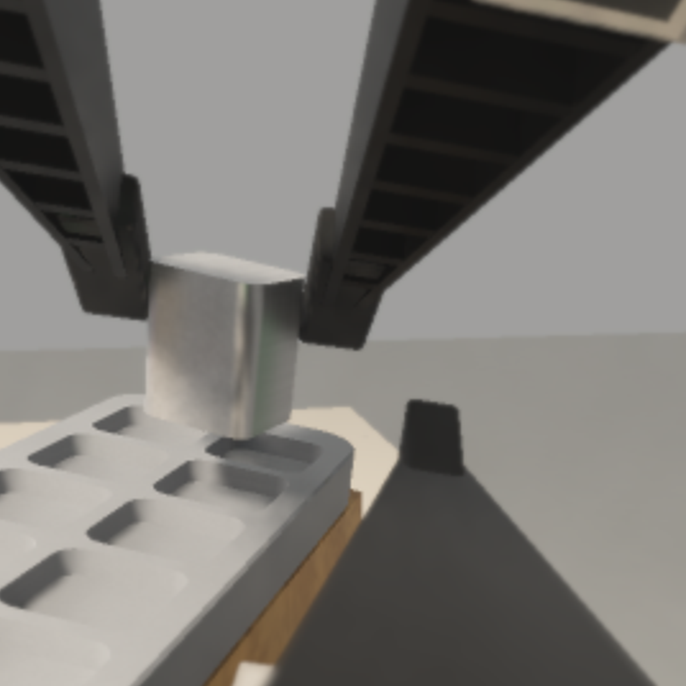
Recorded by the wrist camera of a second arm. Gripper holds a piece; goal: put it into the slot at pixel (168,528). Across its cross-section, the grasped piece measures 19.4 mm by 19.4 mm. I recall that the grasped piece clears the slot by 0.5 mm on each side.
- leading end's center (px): (220, 414)
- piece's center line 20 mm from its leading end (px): (228, 292)
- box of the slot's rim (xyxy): [76, 495, 252, 567]
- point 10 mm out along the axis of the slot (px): (171, 469)
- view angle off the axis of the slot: 67°
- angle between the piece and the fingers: 56°
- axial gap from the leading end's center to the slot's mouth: 14.3 mm
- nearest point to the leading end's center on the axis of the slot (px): (172, 442)
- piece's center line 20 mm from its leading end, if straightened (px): (228, 292)
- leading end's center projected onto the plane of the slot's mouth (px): (214, 494)
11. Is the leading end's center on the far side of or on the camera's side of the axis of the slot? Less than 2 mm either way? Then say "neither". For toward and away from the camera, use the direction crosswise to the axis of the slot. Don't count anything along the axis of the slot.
far side
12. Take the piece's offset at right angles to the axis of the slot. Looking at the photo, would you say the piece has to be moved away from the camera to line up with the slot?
No
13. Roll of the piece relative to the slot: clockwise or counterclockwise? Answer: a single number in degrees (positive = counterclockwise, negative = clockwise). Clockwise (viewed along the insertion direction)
-8
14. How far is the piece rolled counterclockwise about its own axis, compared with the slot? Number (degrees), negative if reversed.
-8
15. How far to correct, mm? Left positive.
7.1 mm
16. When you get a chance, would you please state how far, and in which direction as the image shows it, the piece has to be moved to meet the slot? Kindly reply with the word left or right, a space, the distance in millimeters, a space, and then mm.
left 7.1 mm
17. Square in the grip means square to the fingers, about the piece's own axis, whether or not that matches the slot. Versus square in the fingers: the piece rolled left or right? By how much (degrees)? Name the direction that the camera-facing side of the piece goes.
left, 27°
